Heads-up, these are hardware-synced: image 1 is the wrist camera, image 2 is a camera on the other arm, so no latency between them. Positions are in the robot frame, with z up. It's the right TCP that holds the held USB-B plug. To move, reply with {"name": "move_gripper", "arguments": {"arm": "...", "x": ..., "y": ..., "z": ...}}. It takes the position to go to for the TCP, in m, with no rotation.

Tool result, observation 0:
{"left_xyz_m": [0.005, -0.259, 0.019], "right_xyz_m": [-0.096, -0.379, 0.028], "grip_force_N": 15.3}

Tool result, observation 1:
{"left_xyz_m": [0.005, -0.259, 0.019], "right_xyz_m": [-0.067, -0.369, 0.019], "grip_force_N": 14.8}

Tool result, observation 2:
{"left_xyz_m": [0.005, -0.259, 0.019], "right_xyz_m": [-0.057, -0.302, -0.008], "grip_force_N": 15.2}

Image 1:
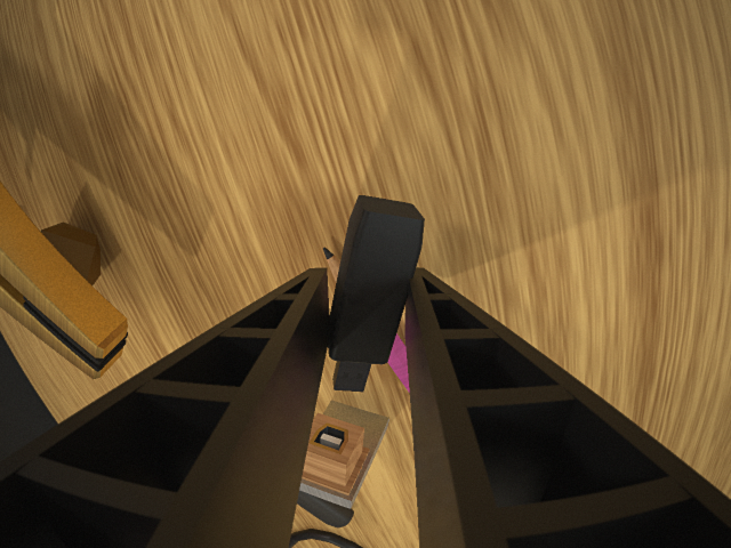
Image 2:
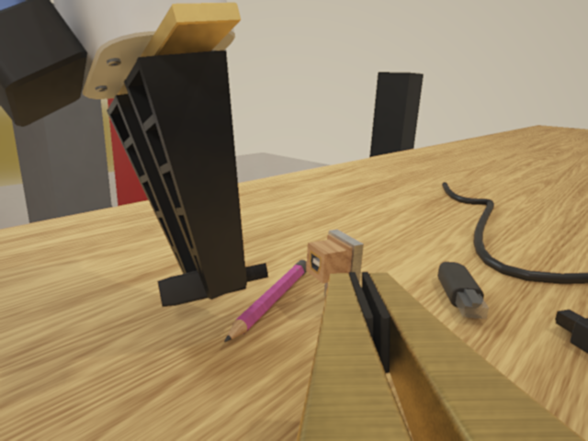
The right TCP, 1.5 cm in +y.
{"name": "move_gripper", "arguments": {"arm": "right", "x": -0.057, "y": -0.287, "z": -0.008}}
